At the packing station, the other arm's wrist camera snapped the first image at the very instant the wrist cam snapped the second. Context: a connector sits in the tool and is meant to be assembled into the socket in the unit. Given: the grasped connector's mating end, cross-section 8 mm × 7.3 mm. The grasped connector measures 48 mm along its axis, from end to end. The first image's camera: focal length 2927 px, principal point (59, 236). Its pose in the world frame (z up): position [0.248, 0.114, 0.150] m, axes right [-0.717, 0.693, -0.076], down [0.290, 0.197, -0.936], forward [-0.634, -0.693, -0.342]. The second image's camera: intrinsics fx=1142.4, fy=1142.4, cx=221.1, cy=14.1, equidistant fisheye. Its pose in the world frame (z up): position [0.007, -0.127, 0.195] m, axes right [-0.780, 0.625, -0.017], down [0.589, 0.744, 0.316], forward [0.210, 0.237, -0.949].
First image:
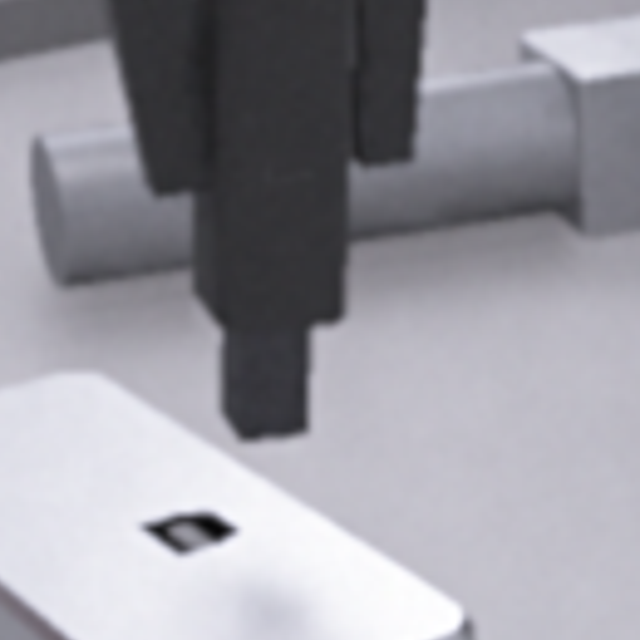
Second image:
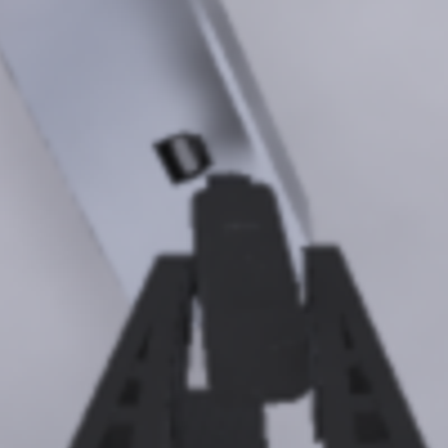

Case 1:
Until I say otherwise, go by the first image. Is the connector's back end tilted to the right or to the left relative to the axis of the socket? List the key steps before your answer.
Tip at (265, 427)
30 mm back along its center line: (270, 124)
If it were straight, that would be at (248, 131)
The difference has a component of 22.6 px to the right
At about 10.79 px/mm, that's 22.6 / 10.79 = 2.1 mm
Its back end leans asin(2.1 / 30) = 4° that way, so its tip points to the left
So: Right

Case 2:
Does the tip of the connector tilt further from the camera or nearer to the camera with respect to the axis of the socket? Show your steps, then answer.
If it were straight, the connector would be seen about 66° from end-on
It's seen about 70° from end-on
Its back end leans 70 - 66 = 4° further from the camera, so its tip points nearer to the camera
So: Nearer

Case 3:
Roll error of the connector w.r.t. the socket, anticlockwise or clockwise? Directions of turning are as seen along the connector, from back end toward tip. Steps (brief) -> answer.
Across its tip, its midline runs from (228, 429) to (302, 425)
Matched to the socket, that would run from (233, 433) to (298, 421)
So it's rolled about 18° clockwise
So: Clockwise

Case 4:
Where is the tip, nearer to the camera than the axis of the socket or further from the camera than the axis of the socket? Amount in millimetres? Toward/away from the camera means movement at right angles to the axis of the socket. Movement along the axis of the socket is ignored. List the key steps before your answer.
The first image: tip at (265, 427), socket at (192, 530)
The second image: tip at (229, 194), socket at (184, 157)
Let g be the gap along the axis, d the offset away from the first image's camera, and s the offset to the right in the first image
s ≈ 7.7 mm
In the first image it looks 9.4 mm out along the axis: 0.9 g + 0.44 d - 0.01 s = 9.4
In the second image it looks 5.0 mm out along the axis: 0.43 g - 0.9 d + 0.01 s = 5.0
Solving: g = 10.7 mm, d = -0.4 mm
So: Nearer, 0.4 mm

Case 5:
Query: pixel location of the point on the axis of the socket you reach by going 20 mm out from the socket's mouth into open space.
(179, 341)

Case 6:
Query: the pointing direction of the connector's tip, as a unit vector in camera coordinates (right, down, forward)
[0.00, 0.96, 0.28]

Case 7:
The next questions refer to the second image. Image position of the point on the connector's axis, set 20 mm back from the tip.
(239, 251)

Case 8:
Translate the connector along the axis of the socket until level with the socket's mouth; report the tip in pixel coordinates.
(230, 164)

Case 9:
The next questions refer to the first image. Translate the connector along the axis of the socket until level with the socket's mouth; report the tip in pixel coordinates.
(271, 527)

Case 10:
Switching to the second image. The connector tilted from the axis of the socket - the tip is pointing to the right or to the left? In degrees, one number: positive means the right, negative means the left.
-4

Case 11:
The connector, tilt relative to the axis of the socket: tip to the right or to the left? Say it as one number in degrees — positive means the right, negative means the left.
-4
